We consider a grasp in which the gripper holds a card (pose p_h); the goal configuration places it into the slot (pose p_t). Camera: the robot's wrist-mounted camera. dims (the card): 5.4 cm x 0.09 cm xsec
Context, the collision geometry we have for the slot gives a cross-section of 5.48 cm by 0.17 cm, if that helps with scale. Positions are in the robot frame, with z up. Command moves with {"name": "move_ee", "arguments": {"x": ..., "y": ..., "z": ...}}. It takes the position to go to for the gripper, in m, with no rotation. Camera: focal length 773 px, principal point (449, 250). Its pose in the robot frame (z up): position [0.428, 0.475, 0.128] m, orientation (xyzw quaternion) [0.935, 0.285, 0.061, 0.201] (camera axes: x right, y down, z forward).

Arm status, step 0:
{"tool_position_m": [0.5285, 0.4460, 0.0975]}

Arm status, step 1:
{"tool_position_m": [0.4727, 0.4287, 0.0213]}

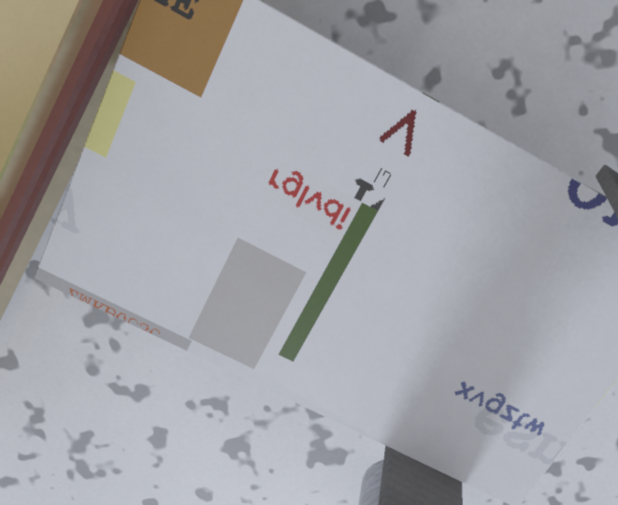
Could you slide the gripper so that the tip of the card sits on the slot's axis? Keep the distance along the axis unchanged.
{"name": "move_ee", "arguments": {"x": 0.4727, "y": 0.4238, "z": 0.0200}}

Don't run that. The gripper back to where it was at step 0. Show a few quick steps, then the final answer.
Now at [0.4727, 0.4287, 0.0213]
Move by [0.0558, 0.0173, 0.0762]
x: 0.4727 + 0.0558 = 0.5285
y: 0.4287 + 0.0173 = 0.4460
z: 0.0213 + 0.0762 = 0.0975
Answer: {"name": "move_ee", "arguments": {"x": 0.5285, "y": 0.4460, "z": 0.0975}}
